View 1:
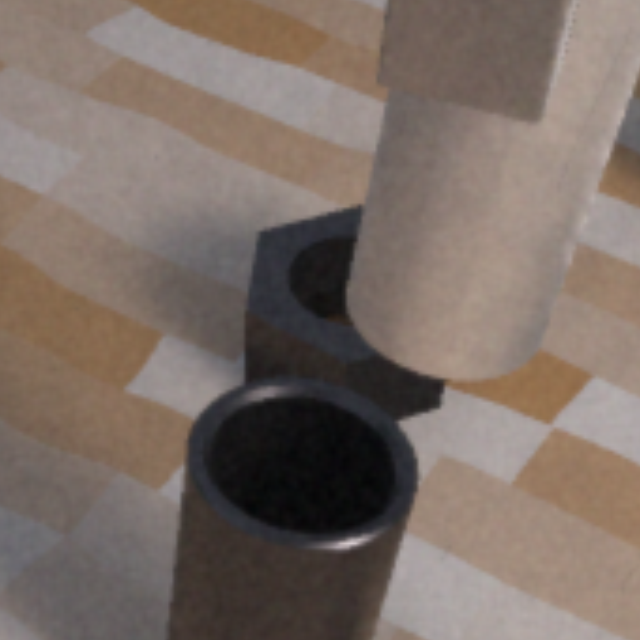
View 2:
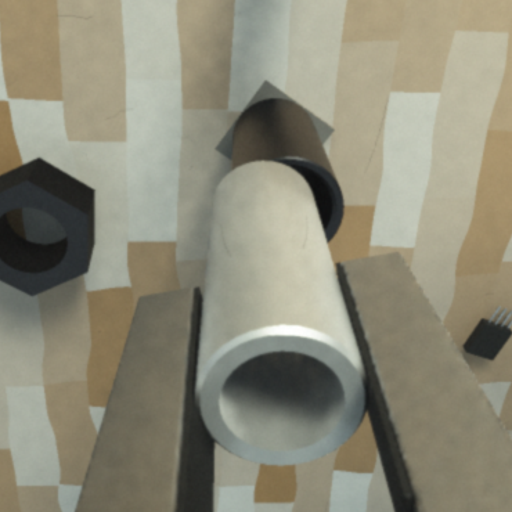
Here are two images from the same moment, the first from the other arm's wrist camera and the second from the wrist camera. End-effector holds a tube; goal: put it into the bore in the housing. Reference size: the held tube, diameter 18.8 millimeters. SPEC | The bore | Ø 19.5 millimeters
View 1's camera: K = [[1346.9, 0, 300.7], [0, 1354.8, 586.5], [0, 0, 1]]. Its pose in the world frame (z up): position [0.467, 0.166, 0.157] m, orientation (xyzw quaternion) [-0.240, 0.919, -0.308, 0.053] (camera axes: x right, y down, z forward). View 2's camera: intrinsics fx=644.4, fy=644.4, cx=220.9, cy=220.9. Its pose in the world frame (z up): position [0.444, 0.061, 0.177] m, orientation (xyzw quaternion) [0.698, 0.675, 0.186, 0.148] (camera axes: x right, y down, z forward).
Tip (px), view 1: [445, 310]
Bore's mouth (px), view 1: [304, 456]
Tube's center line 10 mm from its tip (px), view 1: [470, 221]
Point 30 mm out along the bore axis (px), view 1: [352, 213]
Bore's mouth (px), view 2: [287, 211]
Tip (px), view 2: [262, 209]
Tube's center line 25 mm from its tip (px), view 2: [269, 276]
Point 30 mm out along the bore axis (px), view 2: [300, 279]
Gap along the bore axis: 19.6 mm
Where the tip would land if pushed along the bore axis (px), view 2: [259, 173]
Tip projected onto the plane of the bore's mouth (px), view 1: [404, 457]
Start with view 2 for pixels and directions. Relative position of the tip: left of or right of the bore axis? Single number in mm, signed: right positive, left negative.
-4.8
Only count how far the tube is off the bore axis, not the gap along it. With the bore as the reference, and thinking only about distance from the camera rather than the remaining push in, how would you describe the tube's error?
Closer to the camera than the target
